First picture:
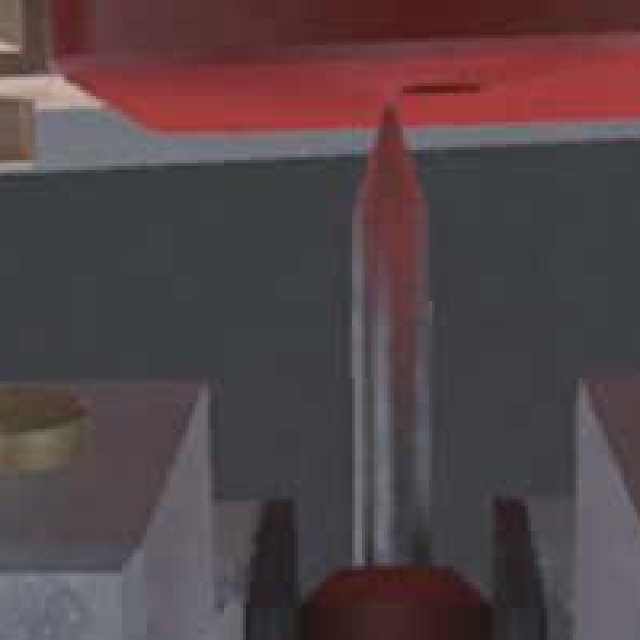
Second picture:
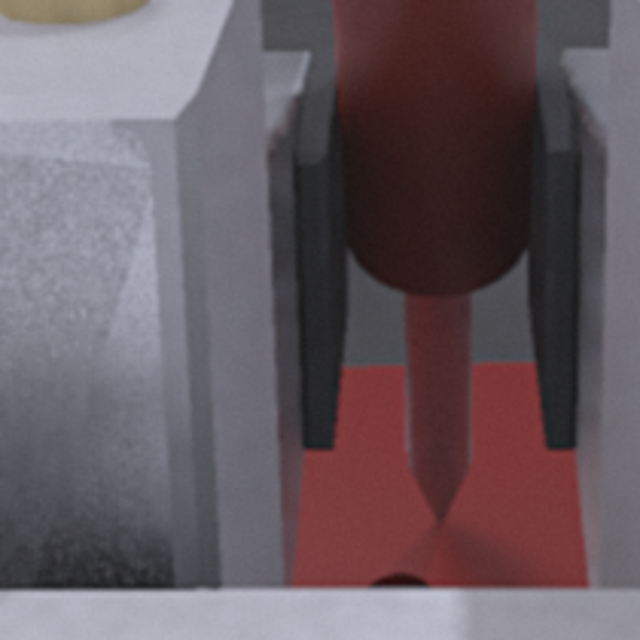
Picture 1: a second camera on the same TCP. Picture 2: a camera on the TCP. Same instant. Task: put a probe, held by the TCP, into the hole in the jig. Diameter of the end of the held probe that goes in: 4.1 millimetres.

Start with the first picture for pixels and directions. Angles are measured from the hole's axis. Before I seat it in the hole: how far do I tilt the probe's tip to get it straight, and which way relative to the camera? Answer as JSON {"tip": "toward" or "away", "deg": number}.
{"tip": "toward", "deg": 12}
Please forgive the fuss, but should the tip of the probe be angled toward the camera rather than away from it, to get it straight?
Yes
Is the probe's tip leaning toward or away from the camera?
It's leaning away from the camera.
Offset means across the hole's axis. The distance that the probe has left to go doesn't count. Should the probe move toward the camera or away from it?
toward
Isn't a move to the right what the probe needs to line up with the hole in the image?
Yes
